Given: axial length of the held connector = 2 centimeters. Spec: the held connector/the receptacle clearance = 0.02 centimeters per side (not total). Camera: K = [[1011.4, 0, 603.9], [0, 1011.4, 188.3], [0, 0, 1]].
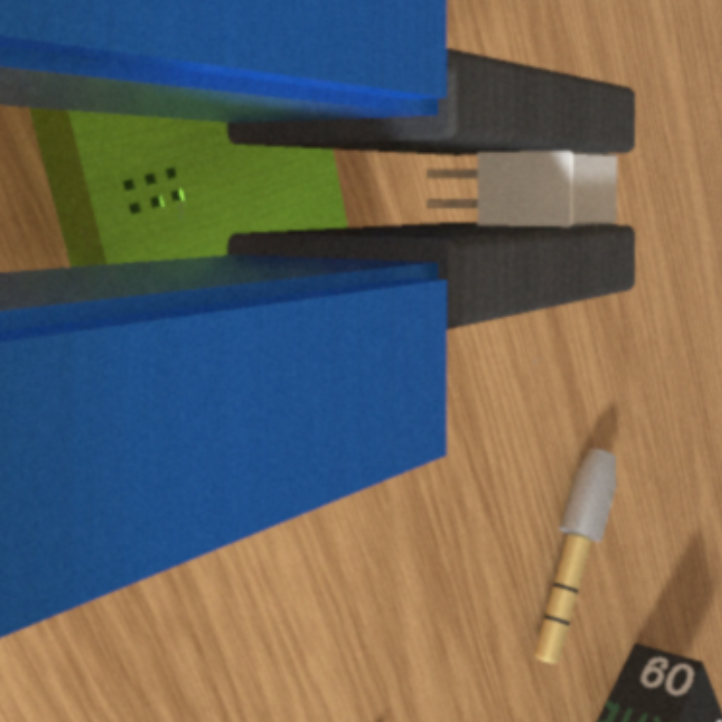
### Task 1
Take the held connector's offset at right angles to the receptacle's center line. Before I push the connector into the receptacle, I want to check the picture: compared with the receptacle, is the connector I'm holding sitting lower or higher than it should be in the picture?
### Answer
higher
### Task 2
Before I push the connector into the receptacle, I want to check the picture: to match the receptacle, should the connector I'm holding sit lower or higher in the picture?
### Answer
lower
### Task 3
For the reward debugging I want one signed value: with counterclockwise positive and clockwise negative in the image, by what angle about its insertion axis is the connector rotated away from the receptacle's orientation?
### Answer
-15°
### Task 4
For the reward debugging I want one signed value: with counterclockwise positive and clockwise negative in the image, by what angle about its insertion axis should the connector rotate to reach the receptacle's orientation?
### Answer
15°
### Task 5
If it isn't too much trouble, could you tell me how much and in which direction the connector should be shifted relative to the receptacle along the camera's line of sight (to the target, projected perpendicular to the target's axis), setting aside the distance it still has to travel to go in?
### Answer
1.7 mm toward the camera
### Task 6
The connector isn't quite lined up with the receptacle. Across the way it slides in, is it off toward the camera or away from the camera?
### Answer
away
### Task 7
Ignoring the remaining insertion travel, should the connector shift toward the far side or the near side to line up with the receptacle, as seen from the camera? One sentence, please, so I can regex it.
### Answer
It should shift toward the near side.
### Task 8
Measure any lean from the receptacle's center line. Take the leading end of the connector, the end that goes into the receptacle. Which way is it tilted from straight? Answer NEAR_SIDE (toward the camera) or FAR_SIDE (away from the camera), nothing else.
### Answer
NEAR_SIDE
